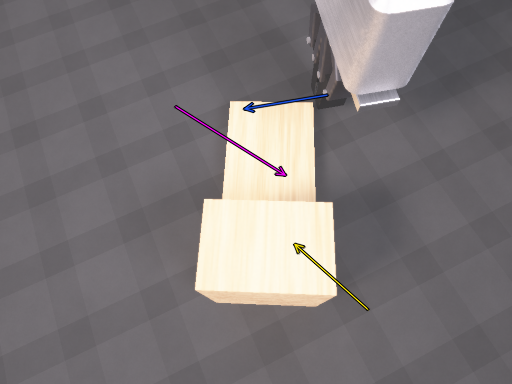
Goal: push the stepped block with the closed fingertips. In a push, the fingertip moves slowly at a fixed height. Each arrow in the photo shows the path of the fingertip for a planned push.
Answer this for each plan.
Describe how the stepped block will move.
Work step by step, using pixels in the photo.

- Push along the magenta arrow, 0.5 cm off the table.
Center of mass: (267, 228)
Path: (175, 106) to (285, 175)
Looking along the push, its line passes 4.2 cm left of the center of mass.
Pushing on the left turns it clockwise.
Answer: It slides, and turns clockwise by about 40° (seen from above).
